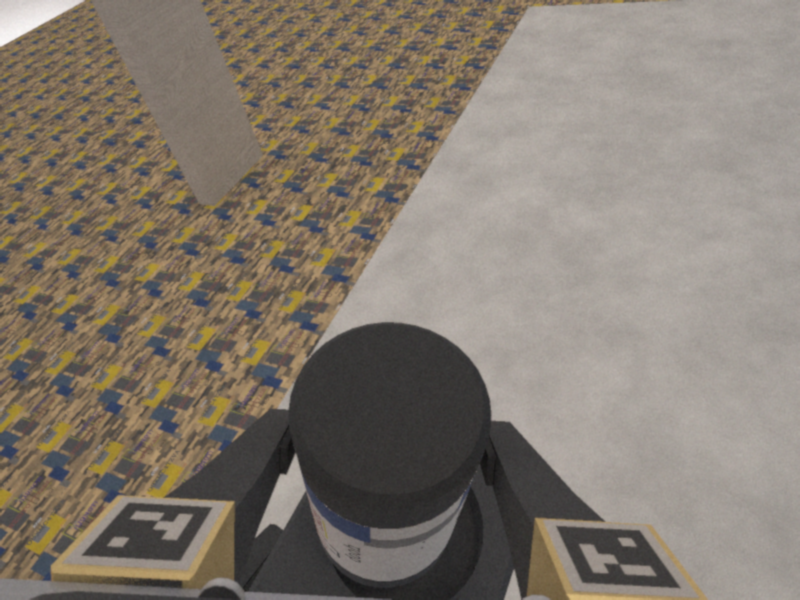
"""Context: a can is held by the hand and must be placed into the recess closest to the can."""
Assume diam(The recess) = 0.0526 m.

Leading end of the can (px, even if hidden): (384, 514)
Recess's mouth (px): (404, 524)
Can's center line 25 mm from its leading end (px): (385, 488)
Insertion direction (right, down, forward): [0.00, 0.61, 0.79]
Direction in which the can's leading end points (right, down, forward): [-0.03, 0.61, 0.79]
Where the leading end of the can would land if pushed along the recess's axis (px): (384, 523)
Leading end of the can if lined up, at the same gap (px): (404, 516)
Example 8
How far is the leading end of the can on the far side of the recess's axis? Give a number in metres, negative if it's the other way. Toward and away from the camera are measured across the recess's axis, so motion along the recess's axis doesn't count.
0.000
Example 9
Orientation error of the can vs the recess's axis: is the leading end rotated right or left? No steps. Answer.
Left
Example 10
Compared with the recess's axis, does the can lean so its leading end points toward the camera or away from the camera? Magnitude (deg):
0 degrees
